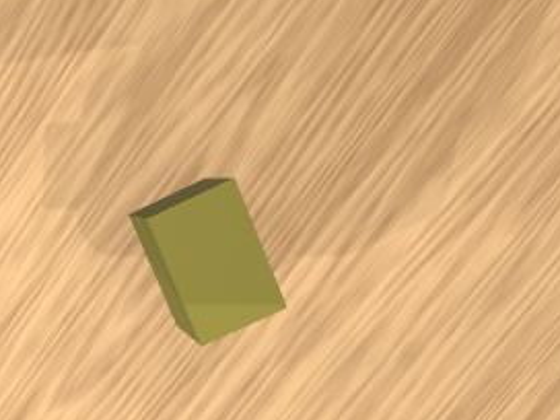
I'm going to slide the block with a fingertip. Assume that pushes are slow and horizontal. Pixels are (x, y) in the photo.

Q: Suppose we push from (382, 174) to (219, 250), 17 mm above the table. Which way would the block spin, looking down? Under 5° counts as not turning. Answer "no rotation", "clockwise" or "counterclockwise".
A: no rotation
